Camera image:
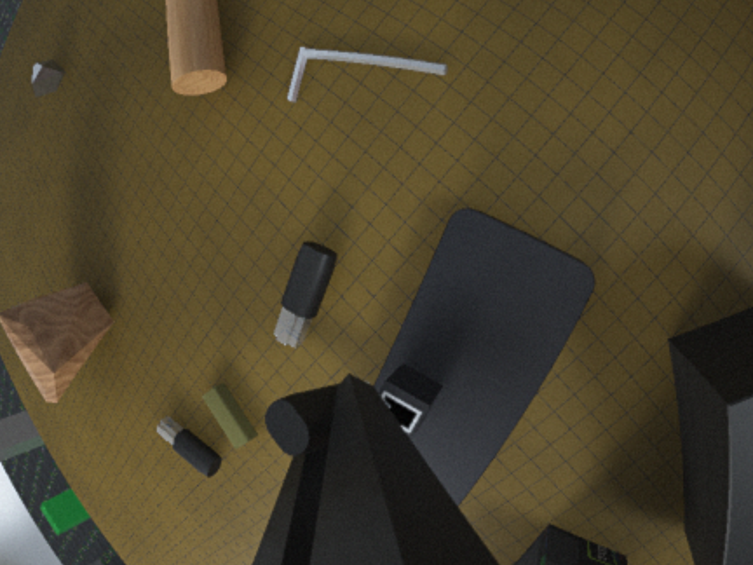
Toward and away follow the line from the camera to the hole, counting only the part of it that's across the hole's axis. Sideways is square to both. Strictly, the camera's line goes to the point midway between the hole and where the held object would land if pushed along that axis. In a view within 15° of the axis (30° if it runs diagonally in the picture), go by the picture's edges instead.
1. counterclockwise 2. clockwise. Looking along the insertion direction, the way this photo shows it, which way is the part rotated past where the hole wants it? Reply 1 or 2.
2
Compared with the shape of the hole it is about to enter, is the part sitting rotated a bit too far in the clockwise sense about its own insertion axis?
Yes
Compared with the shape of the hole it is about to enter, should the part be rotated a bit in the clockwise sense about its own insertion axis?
No
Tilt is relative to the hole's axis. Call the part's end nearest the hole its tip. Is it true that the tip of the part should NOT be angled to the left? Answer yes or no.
no
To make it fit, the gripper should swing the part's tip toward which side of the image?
Left
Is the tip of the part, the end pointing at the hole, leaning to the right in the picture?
Yes
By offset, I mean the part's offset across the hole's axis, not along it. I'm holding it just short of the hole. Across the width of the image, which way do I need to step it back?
To the right.
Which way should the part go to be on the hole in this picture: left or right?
right
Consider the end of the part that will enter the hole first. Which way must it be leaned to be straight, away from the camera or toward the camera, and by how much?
Toward the camera, 4°
